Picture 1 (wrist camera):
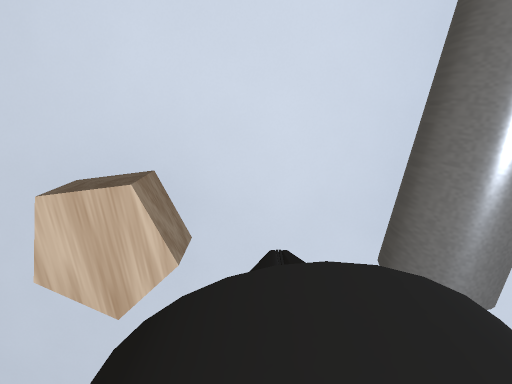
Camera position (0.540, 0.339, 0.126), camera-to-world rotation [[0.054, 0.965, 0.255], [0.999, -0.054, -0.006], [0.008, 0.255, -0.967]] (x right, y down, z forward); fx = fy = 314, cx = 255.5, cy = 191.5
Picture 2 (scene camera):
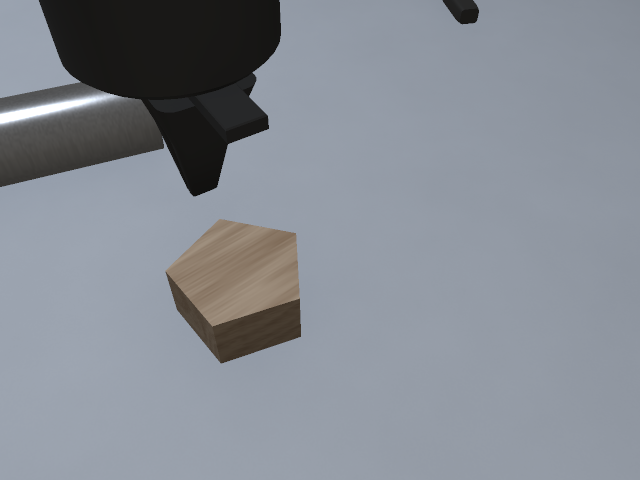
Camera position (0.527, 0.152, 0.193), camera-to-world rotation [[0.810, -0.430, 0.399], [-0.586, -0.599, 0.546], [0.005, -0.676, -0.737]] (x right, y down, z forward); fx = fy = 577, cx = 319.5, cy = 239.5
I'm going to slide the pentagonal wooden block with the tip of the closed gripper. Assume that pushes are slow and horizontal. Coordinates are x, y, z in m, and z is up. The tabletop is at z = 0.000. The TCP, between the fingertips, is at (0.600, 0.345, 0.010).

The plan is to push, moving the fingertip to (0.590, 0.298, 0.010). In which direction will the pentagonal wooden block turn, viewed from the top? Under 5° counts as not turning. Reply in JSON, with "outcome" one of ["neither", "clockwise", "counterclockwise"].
{"outcome": "neither"}
